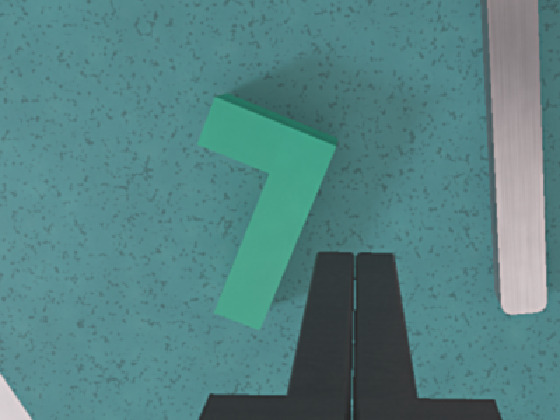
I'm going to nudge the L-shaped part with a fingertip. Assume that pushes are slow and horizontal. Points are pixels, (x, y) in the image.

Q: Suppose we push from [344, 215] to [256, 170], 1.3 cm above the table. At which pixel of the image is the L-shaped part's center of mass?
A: [269, 200]

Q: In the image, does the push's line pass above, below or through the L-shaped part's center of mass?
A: Above it

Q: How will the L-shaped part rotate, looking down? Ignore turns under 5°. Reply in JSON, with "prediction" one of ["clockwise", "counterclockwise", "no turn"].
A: {"prediction": "counterclockwise"}
